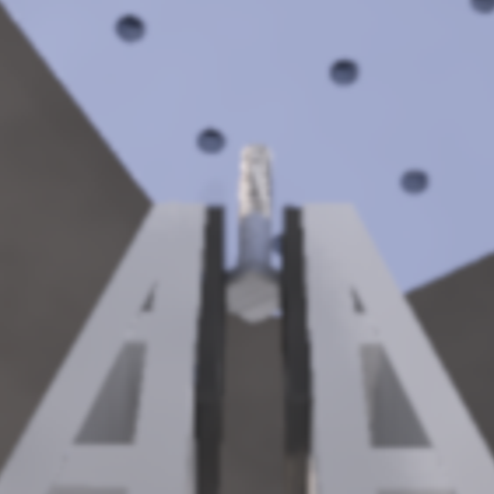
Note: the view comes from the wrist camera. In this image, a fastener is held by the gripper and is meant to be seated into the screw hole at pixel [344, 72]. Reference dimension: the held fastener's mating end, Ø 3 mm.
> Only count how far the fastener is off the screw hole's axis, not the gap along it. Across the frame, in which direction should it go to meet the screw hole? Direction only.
right
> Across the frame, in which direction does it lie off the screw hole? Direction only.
left
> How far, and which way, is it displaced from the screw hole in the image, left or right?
9.6 mm left
